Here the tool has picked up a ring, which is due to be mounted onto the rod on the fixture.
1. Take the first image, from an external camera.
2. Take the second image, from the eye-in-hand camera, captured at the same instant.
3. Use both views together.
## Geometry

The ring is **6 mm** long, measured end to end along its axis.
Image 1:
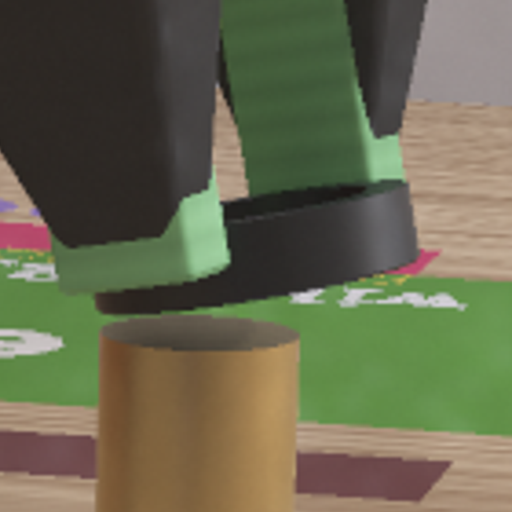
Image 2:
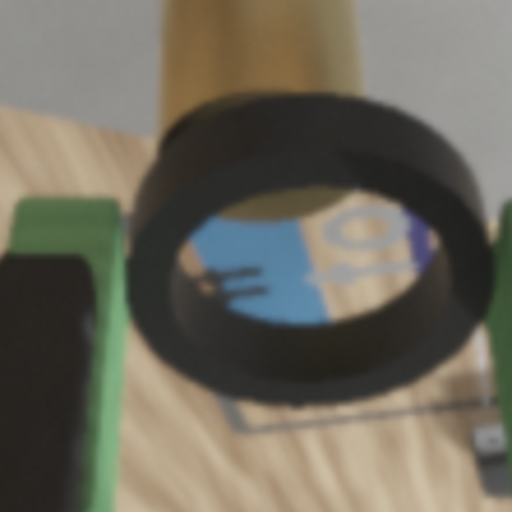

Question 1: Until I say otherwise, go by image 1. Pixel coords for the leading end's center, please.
[259, 284]
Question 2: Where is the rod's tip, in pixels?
[200, 332]
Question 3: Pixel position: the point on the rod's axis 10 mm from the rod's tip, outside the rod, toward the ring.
[203, 203]
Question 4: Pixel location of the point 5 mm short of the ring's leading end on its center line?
[248, 220]
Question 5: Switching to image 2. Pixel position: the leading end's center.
[307, 232]
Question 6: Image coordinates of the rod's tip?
[264, 161]
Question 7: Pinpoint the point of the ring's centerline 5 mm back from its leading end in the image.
[310, 282]
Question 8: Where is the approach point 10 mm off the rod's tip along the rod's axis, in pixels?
[269, 282]
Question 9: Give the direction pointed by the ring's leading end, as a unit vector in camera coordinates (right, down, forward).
[0.00, -0.74, 0.67]
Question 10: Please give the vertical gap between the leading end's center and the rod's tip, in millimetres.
4
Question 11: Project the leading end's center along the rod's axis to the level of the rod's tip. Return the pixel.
[304, 190]
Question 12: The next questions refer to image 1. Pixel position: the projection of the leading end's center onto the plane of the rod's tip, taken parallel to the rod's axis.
[258, 331]
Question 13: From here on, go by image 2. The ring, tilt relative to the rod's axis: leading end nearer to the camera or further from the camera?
further
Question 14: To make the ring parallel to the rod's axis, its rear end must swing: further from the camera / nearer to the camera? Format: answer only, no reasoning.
further
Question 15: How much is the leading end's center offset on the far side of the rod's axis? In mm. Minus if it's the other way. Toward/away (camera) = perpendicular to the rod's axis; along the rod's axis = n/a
+4
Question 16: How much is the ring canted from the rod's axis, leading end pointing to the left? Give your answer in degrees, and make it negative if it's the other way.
0
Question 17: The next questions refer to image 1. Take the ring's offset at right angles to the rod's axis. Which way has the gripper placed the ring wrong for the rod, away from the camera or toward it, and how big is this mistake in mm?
Away from the camera, 1 mm.
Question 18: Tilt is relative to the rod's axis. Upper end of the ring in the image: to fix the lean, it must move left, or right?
right
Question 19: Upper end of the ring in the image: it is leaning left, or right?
left
